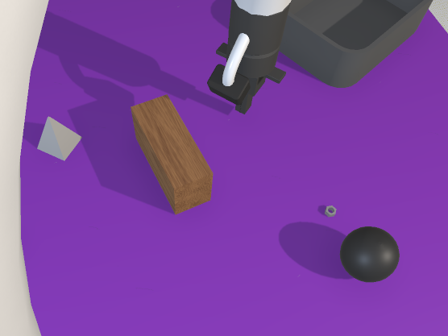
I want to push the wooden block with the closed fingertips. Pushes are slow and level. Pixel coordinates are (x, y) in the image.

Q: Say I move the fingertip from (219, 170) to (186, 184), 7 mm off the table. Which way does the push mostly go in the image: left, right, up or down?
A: left

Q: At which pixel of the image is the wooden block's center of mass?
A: (171, 154)

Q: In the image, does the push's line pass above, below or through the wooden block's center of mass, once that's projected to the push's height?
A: Below it

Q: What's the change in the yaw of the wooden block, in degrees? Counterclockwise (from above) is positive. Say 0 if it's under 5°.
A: -29
